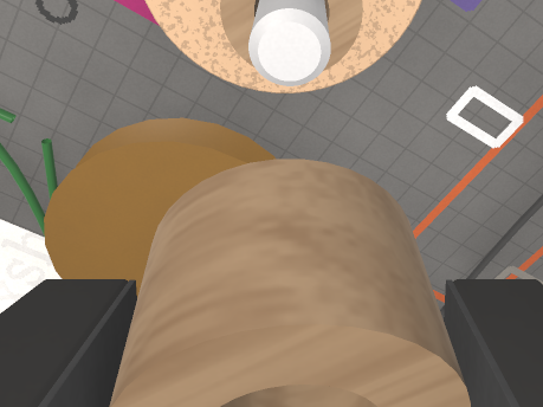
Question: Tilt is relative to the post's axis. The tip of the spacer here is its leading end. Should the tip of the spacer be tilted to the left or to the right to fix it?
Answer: The tip should be tilted to the right.
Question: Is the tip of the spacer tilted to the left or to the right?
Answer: The tip is tilted to the left.
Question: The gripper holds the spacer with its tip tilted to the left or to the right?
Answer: The tip is tilted to the left.
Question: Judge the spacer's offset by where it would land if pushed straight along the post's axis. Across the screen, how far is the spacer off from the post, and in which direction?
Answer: 0.9 mm to the right
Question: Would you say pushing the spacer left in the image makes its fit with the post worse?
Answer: No
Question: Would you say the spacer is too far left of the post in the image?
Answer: No
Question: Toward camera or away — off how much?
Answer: 12.4 mm away from the camera.
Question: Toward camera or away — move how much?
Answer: 12.4 mm toward the camera.
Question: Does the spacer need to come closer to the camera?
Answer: Yes.
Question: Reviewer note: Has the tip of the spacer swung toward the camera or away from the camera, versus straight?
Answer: The tip has swung 3° toward the camera.
